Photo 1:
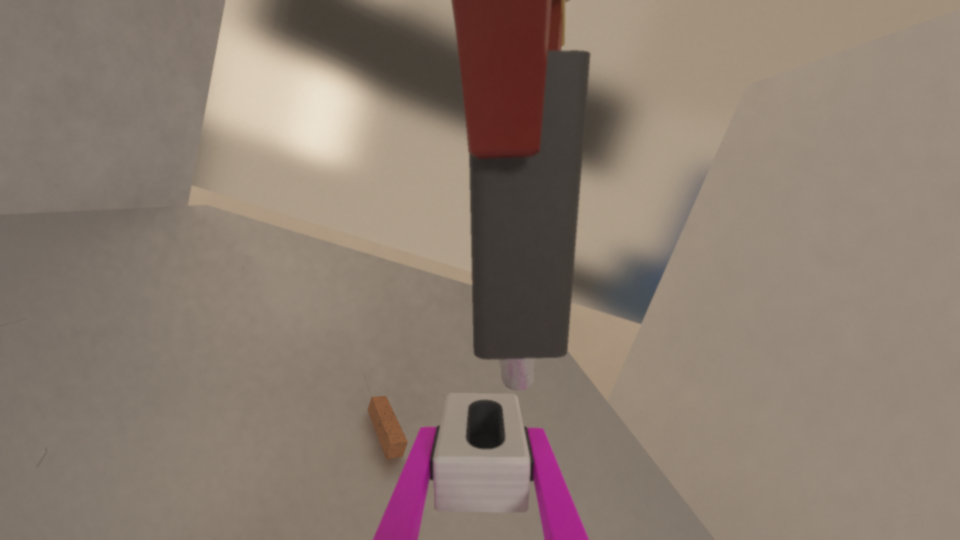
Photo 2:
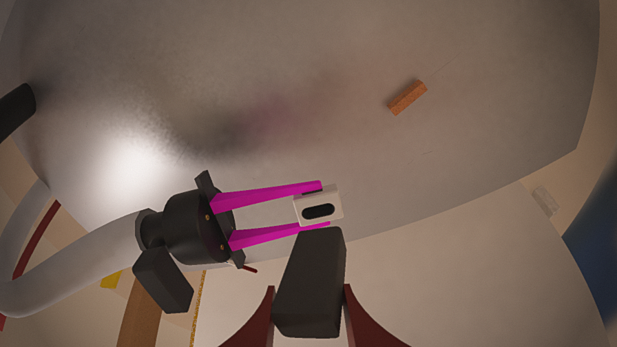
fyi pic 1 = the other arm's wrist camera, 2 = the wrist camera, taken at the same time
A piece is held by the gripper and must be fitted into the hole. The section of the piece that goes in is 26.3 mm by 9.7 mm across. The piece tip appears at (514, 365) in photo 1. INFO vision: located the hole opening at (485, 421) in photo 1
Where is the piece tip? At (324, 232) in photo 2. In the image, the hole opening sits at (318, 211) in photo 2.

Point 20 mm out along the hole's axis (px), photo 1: (485, 363)
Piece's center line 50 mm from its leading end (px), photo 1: (517, 212)
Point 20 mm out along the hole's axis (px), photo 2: (319, 224)
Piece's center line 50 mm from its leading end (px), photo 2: (315, 278)
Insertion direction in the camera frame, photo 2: [-0.02, -0.36, 0.93]
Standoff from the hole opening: 18 mm
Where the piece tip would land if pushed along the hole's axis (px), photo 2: (322, 219)
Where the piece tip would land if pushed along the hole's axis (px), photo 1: (513, 418)
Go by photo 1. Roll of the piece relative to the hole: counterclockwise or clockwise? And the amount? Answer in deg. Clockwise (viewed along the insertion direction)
Counterclockwise, 2 degrees
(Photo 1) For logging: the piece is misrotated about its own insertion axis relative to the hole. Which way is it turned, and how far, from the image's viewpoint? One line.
counterclockwise 2 degrees
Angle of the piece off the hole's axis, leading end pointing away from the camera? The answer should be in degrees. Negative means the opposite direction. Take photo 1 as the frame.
+11
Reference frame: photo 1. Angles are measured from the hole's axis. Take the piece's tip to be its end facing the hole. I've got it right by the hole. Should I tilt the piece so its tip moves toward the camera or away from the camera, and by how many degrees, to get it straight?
Tip toward the camera, 11°
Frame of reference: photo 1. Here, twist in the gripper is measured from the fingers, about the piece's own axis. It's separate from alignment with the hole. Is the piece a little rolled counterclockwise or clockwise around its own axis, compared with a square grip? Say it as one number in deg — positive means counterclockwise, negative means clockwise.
+15
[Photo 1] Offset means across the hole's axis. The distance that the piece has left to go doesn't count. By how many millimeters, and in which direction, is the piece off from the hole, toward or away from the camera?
3 mm away from the camera
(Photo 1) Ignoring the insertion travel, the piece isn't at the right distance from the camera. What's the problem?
It's too far from the camera.
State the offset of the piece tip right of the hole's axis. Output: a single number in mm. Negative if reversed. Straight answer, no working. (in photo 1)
+9
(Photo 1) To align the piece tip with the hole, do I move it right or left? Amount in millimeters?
Left, 9 mm
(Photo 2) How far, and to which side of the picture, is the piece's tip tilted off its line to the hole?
11° to the right
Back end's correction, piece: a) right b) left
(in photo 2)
a
